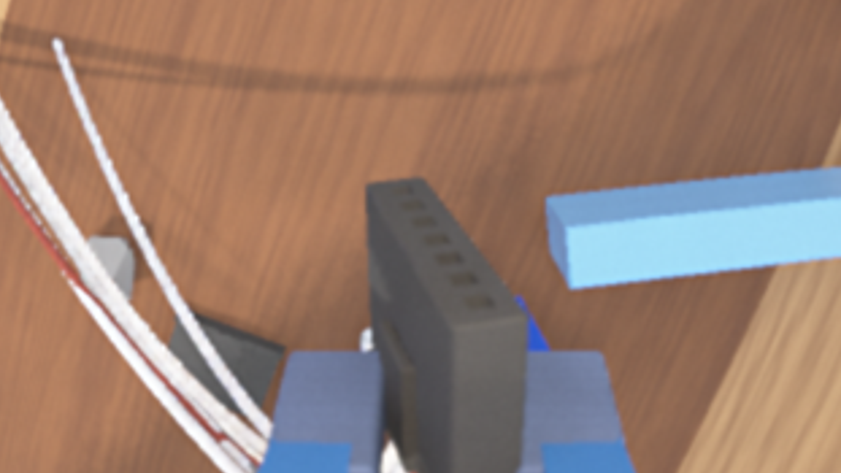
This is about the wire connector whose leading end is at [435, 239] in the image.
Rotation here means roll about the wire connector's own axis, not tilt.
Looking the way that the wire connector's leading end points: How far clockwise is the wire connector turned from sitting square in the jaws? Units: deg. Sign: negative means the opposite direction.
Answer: 17
